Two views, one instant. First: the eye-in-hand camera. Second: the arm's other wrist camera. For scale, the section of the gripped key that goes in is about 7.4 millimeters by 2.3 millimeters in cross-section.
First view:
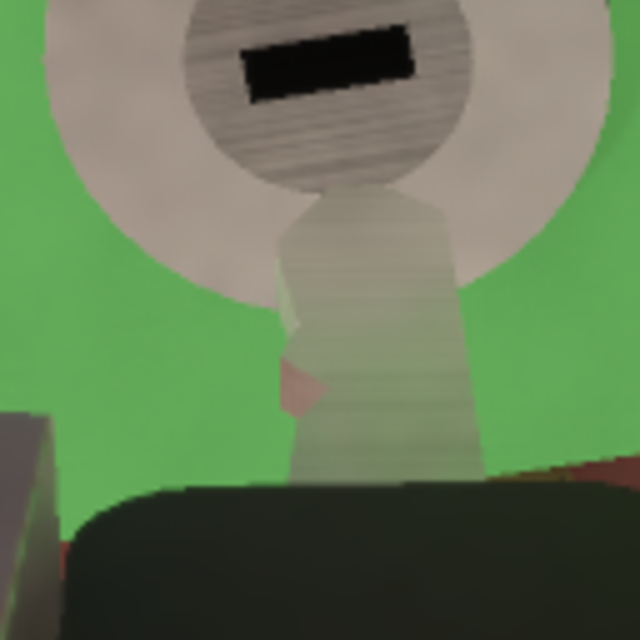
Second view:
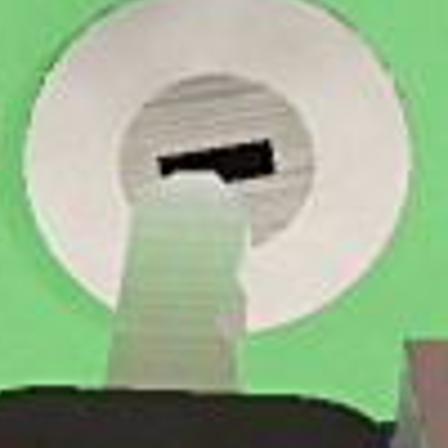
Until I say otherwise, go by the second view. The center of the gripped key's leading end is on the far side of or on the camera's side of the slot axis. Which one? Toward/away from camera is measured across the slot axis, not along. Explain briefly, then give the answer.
The second view: tip at [197, 188], slot at [216, 165]
The first view: tip at [356, 208], slot at [328, 63]
Let g be the gap along the axis, d the offset away from the second view's camera, and s the offset to the right in the second view
s ≈ -1.4 mm
In the second view it looks 1.4 mm out along the axis: 0.41 g + 0.91 d + 0.01 s = 1.4
In the first view it looks 6.3 mm out along the axis: 0.38 g - 0.92 d + 0.11 s = 6.3
Solving: g = 9.9 mm, d = -2.9 mm
Final answer: camera's side
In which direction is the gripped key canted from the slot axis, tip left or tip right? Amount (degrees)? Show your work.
Tip at [197, 188]
20 mm back along its center line: [180, 343]
If it were straight, that would be at [200, 339]
The difference has a component of 20.2 px left
At about 18.05 px/mm, that's 20.2 / 18.05 = 1.1 mm
Its tail end leans asin(1.1 / 20) = 3° that way, so its tip points right
Final answer: right, 3°
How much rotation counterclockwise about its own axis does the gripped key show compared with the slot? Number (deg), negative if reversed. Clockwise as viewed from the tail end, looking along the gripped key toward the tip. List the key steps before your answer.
Across its tip, its midline runs from [179, 187] to [214, 189]
Matched to the slot, that would run from [179, 190] to [214, 186]
So it's rolled about 11° clockwise
Final answer: -11
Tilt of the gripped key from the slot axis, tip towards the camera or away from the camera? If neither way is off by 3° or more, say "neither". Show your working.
Tip at [197, 188]
20 mm back along its center line: [180, 343]
If it were straight, that would be at [200, 339]
The difference has a component of 3.3 px away from the camera
At about 15.82 px/mm, that's 3.3 / 15.82 = 0.2 mm
Its tail end leans asin(0.2 / 20) = 1° that way, so its tip points towards the camera
Final answer: neither
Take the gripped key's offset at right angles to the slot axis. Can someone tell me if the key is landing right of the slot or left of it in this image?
It's landing left of it.
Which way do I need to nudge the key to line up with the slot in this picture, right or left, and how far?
Right, 1.4 mm
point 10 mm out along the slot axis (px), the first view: [321, 150]
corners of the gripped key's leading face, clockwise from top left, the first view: [330, 185], [382, 184], [381, 232], [331, 233]
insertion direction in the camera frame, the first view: [0.00, -0.47, 0.88]
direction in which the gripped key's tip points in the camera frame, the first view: [-0.05, -0.46, 0.89]
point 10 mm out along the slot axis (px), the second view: [219, 229]
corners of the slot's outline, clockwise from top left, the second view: [156, 156], [270, 138], [276, 174], [163, 192]
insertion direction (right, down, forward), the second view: [0.00, -0.47, 0.88]
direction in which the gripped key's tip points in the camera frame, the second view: [0.06, -0.48, 0.87]
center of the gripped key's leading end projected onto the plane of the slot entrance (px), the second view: [195, 127]
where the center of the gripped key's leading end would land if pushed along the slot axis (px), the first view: [360, 120]
